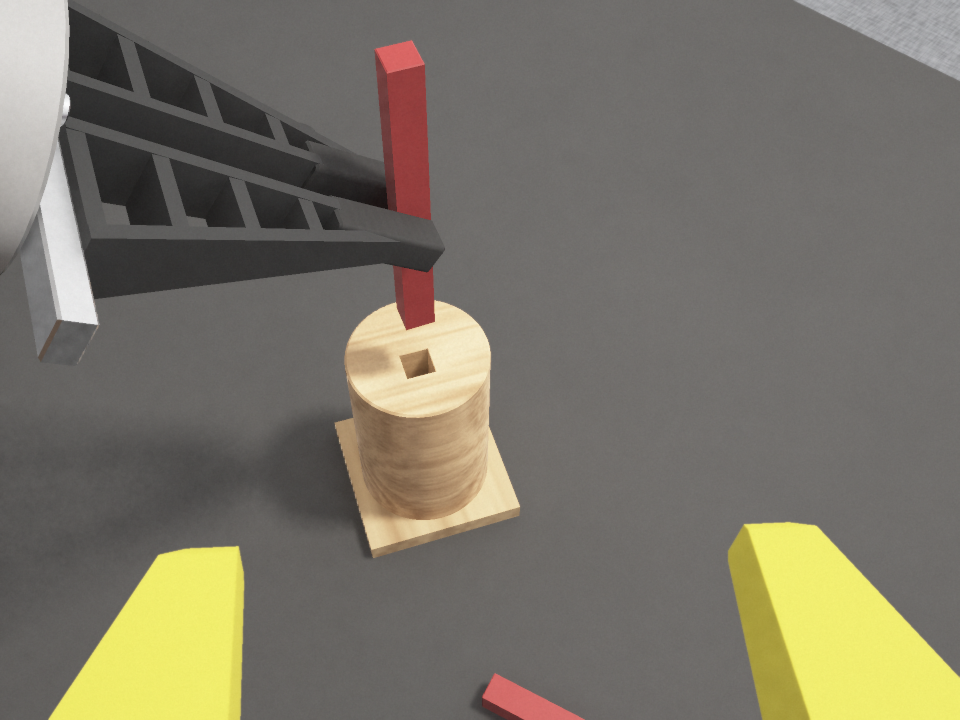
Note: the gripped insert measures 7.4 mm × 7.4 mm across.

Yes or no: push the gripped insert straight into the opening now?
No. Roll the gripped insert 2.8° clockwise, as seen from its top. Then push it straight in.
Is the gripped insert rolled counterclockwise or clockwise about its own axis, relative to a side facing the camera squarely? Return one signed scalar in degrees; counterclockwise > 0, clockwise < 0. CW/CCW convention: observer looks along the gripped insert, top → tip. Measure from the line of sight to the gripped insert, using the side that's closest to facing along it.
16.0
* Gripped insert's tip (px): (415, 315)
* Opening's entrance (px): (417, 363)
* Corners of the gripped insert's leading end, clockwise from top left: (396, 308), (425, 300), (435, 322), (406, 331)
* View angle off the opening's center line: 35.5°
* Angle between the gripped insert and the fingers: 54.5°
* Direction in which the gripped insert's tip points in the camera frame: [-0.01, 0.58, 0.81]
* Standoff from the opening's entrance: 20.7 mm
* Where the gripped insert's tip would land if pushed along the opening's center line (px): (419, 364)
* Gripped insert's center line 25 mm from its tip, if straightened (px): (411, 247)
